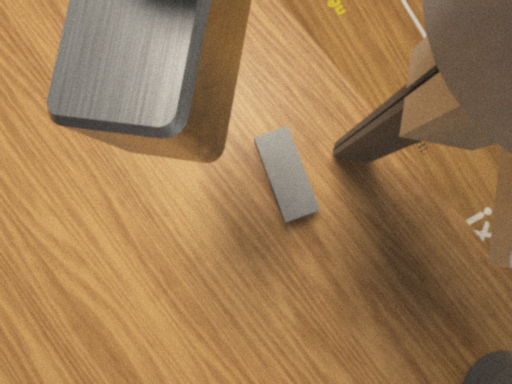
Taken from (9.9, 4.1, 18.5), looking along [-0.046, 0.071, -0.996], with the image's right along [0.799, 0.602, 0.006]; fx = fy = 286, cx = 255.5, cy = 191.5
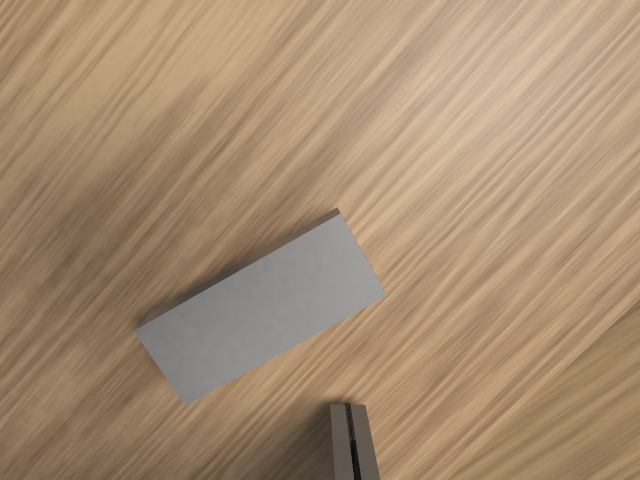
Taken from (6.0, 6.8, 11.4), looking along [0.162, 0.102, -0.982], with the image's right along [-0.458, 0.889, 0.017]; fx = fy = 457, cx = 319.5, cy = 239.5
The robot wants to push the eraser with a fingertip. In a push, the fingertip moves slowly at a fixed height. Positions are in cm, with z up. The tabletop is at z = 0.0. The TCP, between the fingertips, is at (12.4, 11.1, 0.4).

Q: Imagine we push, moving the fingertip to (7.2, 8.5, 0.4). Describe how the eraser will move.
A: It slides, and turns counterclockwise by about 35° (seen from above).

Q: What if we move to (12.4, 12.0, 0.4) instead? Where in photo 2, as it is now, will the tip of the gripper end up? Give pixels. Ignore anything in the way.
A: (378, 455)
